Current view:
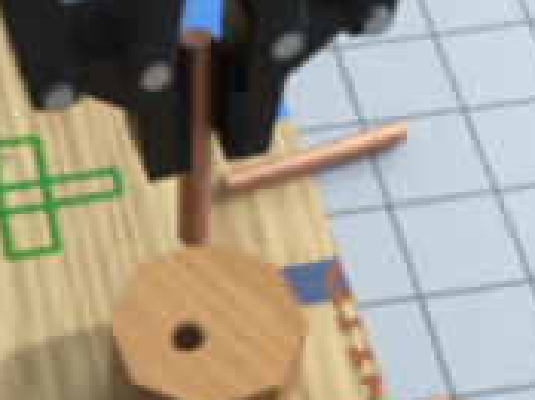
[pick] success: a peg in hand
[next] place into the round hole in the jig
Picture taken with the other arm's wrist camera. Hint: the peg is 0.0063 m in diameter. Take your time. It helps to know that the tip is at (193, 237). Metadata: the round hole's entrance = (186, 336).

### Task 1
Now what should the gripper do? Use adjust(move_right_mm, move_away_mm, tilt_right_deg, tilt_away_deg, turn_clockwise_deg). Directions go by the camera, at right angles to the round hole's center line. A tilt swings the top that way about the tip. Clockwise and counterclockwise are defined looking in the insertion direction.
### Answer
adjust(-0.9, -2.4, 0, -2, 0)
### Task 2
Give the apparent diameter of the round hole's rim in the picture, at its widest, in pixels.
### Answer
32 px
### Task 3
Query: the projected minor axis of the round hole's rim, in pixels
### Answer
27 px
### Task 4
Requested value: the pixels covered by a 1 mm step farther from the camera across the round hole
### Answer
3.9
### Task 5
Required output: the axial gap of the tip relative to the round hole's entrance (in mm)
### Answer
34 mm
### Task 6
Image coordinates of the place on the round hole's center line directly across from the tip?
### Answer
(188, 247)
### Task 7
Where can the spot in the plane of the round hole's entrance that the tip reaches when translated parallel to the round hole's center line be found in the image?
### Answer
(190, 327)
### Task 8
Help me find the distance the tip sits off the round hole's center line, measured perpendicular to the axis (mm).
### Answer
3 mm
